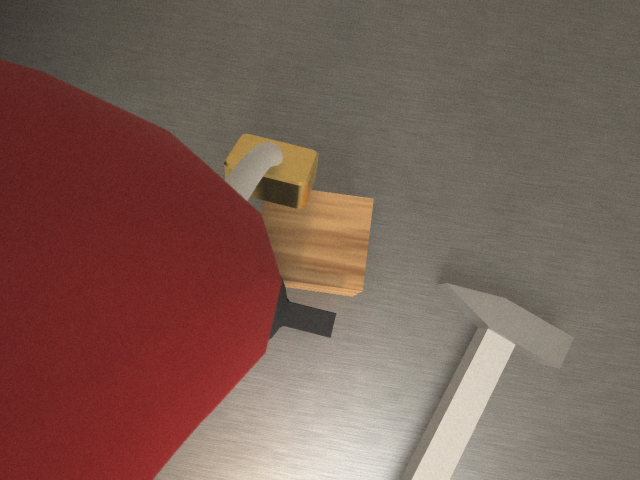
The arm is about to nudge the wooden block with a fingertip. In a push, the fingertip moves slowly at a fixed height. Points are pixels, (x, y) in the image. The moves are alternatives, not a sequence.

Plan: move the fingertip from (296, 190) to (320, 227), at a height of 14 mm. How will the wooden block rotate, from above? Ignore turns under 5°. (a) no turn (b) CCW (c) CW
c

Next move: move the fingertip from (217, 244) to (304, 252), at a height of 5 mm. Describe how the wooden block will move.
It slides along with almost no turn.

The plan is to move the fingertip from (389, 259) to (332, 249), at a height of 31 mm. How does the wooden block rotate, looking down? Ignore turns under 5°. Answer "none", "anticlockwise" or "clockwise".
none
